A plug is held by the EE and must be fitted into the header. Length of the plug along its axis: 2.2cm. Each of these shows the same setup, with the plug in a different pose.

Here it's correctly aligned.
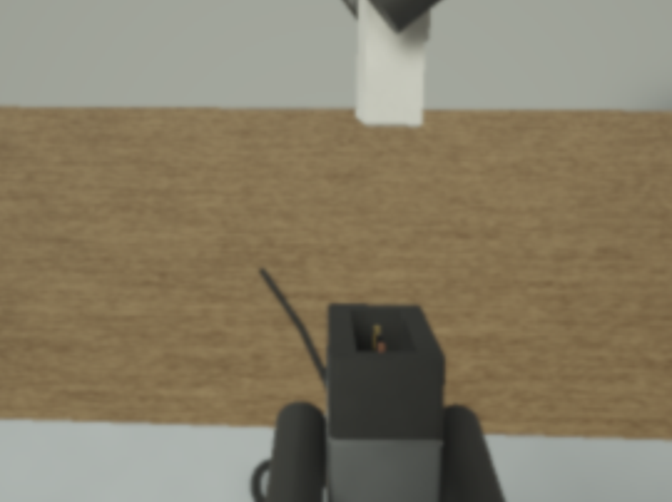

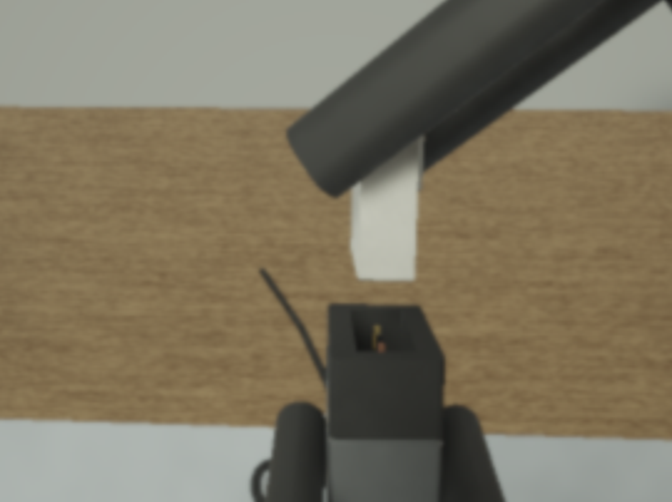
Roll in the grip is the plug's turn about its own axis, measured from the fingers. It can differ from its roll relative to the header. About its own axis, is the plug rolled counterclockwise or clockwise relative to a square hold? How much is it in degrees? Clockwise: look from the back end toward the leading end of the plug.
counterclockwise, 25 degrees

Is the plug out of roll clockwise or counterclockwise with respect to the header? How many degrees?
0 degrees

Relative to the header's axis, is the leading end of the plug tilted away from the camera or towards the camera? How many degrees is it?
0 degrees
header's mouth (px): [380, 328]

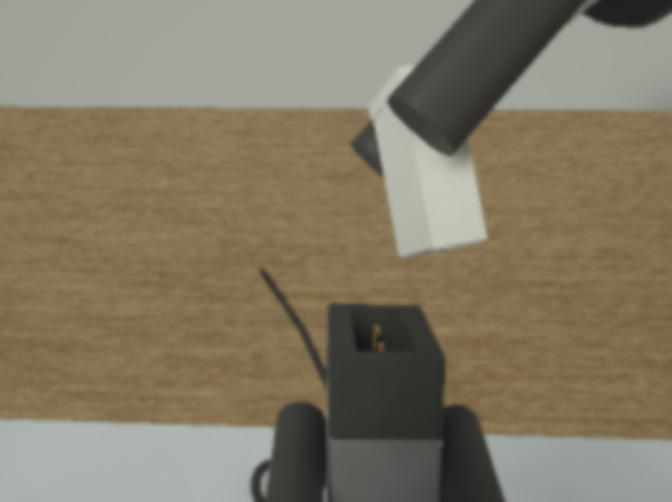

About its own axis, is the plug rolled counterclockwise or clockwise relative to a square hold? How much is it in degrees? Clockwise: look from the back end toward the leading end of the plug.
0 degrees

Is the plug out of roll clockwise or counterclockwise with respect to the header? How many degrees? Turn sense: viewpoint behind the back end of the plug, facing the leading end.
counterclockwise, 7 degrees

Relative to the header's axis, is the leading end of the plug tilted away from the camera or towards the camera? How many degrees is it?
towards, 12 degrees
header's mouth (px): [380, 328]

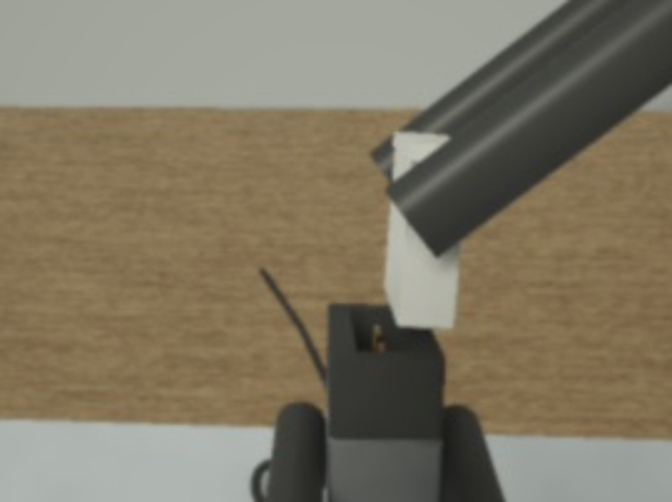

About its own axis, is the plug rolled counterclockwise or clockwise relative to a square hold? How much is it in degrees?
0 degrees

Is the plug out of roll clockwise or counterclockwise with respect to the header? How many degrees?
0 degrees

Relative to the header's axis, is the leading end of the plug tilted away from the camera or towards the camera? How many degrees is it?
0 degrees
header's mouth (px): [380, 328]

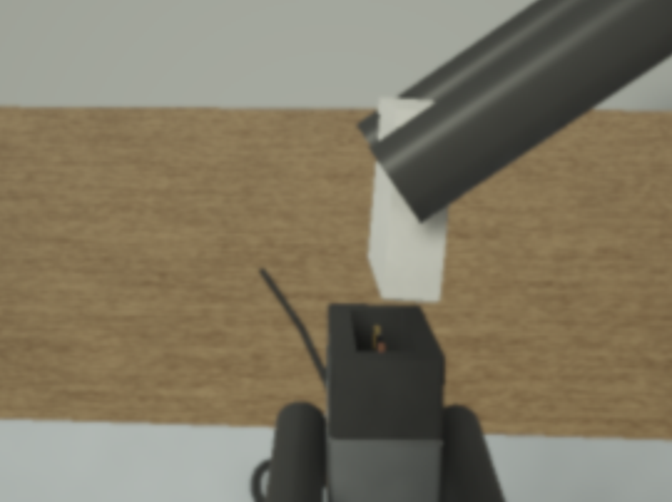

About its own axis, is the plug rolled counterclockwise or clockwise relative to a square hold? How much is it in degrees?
counterclockwise, 1 degree

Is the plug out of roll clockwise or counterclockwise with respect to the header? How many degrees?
counterclockwise, 1 degree

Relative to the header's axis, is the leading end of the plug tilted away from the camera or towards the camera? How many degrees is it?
away, 2 degrees
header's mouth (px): [380, 328]

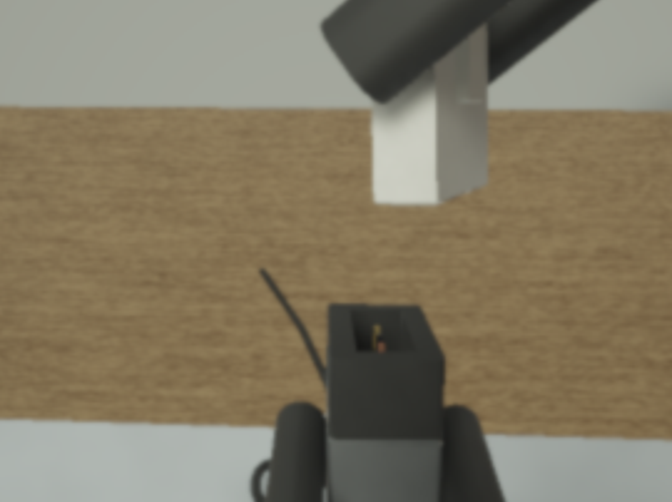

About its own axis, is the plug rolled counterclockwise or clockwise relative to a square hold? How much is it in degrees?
0 degrees

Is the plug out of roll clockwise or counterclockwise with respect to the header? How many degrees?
clockwise, 26 degrees

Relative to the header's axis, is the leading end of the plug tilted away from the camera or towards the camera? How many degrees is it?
0 degrees
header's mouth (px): [380, 328]

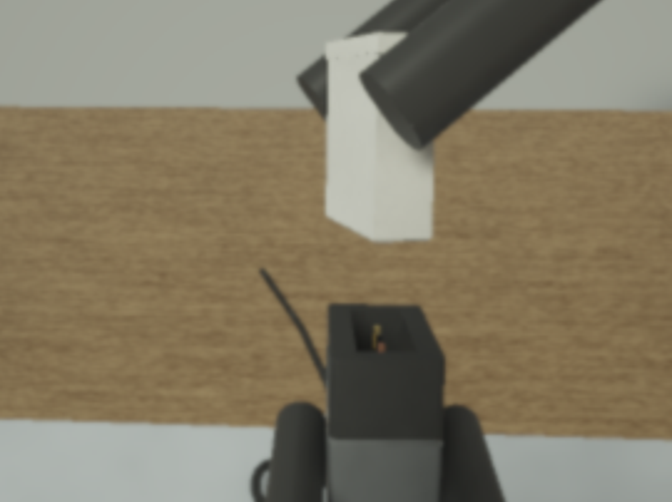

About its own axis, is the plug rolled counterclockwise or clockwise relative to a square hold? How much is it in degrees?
0 degrees

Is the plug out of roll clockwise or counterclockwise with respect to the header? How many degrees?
counterclockwise, 14 degrees

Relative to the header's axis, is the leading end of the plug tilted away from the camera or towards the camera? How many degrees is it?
0 degrees
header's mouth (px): [380, 328]

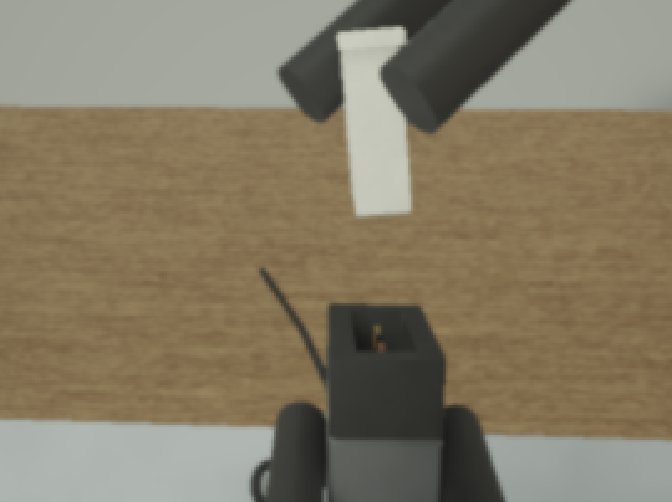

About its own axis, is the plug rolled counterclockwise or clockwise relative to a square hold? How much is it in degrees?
clockwise, 29 degrees

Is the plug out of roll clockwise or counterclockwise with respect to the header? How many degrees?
clockwise, 1 degree

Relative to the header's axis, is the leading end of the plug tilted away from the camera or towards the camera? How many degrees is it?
away, 3 degrees
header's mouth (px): [380, 328]
